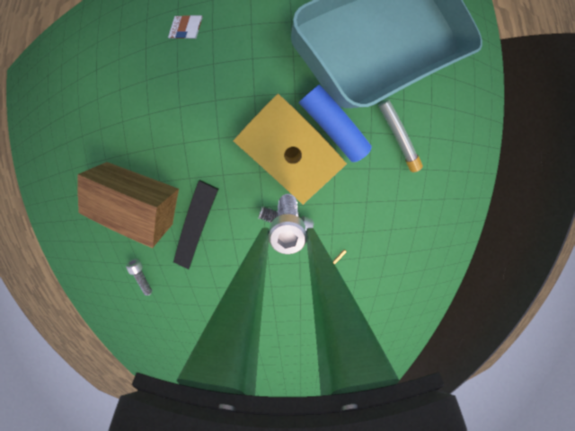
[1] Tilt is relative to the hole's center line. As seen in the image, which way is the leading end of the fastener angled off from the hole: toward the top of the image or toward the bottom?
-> top
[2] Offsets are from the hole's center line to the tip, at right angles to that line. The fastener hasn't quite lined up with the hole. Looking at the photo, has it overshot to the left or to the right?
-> It has overshot to the left.
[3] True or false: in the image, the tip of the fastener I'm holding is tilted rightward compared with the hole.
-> True
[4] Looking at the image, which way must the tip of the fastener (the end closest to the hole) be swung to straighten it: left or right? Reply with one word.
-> left
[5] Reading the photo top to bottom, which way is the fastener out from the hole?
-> Toward the bottom
